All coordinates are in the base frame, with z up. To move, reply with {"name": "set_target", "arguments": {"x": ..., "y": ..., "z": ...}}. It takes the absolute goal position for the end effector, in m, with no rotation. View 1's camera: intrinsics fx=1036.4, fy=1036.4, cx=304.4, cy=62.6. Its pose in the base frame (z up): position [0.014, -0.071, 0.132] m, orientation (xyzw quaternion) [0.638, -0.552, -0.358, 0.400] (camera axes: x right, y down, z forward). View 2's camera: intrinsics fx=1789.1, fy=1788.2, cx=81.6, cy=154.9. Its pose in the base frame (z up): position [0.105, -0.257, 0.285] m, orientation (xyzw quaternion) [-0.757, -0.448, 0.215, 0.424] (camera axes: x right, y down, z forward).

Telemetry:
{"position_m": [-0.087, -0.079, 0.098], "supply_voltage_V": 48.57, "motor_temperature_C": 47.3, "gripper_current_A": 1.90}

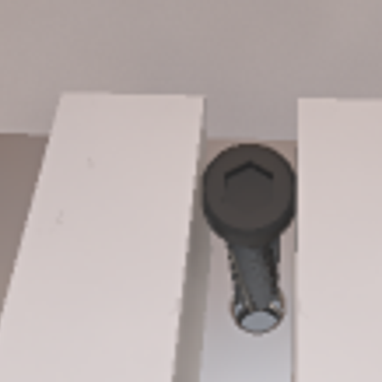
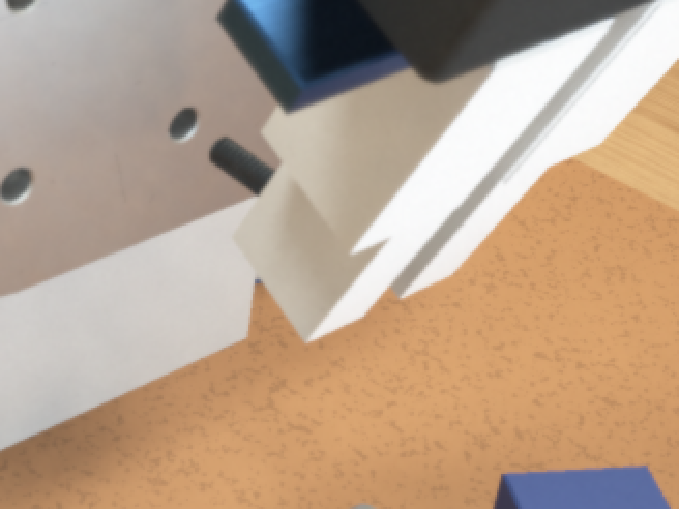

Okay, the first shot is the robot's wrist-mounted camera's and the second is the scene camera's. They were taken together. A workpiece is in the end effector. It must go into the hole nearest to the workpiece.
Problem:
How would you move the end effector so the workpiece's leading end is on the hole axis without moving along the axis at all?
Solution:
{"name": "set_target", "arguments": {"x": -0.087, "y": -0.079, "z": 0.098}}
